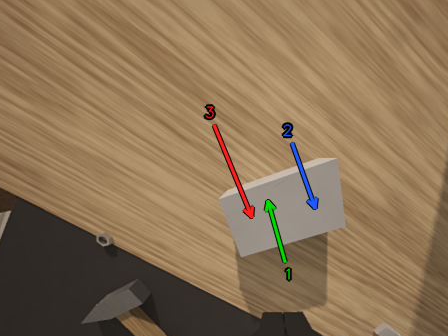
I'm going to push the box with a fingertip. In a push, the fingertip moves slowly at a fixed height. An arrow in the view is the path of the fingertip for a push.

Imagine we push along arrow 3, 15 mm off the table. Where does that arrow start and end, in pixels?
From (214, 125) to (251, 216)

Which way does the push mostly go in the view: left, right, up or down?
down

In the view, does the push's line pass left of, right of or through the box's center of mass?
Left of it

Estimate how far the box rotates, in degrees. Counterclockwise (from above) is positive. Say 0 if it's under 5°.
26
